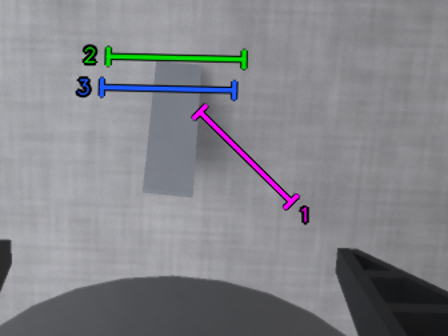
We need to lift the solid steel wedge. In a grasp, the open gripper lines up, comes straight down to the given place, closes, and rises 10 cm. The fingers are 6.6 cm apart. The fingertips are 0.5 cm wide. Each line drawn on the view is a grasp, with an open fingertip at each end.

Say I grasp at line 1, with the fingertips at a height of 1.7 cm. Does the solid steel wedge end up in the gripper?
No
